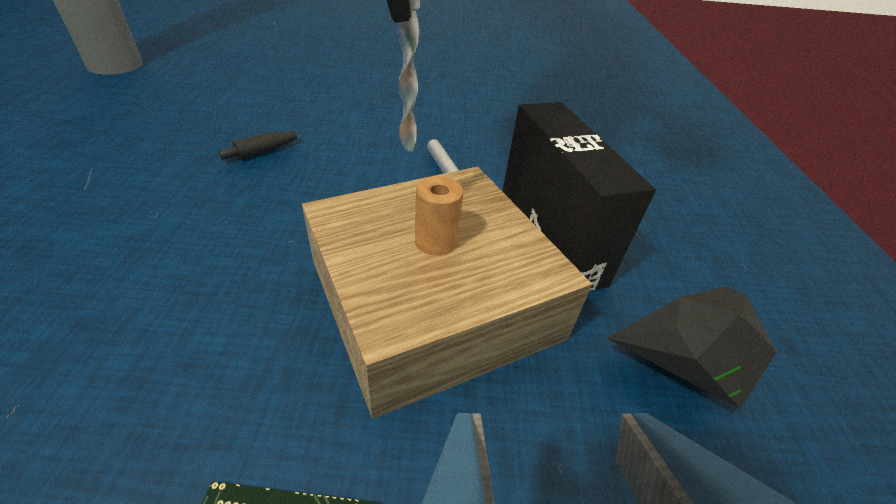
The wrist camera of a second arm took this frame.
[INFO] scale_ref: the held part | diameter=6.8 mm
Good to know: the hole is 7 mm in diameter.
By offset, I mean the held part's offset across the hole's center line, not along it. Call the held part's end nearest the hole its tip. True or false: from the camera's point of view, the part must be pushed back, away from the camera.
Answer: False
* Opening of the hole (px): (439, 188)
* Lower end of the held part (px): (407, 147)
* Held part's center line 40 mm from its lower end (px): (408, 31)
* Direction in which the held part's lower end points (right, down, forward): [-0.06, 0.73, 0.69]
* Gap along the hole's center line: 8 mm
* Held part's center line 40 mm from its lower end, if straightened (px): (408, 31)
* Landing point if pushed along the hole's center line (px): (407, 166)
